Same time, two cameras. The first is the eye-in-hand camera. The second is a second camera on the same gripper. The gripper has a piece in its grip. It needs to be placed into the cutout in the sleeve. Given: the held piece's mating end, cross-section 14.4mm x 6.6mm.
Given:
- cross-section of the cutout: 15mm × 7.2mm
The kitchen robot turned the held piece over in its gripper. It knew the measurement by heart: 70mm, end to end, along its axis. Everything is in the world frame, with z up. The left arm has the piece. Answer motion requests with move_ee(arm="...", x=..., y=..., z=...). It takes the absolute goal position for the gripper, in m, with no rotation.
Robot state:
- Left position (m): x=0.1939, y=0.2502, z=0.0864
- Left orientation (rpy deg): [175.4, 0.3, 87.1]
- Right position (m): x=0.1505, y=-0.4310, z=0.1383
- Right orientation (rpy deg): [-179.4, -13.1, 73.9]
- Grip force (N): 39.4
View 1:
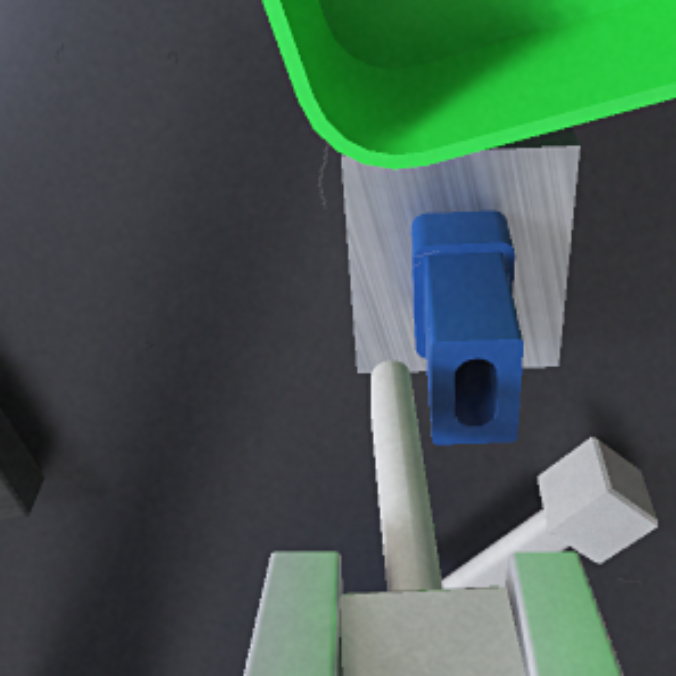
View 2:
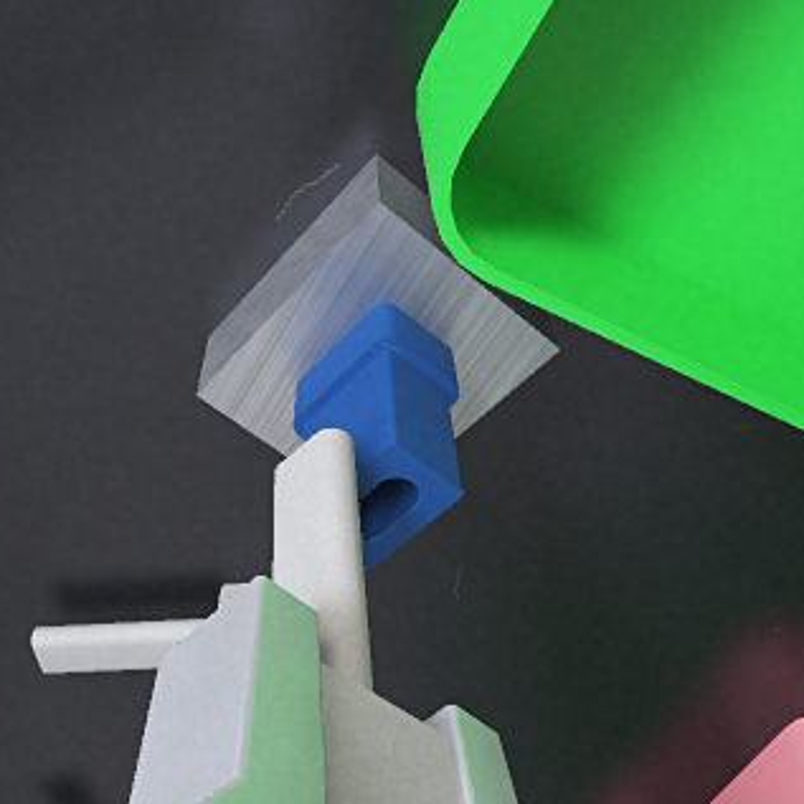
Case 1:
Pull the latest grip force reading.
39.4 N
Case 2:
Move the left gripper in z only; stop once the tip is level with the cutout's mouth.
move_ee(arm="left", x=0.1939, y=0.2502, z=0.0861)
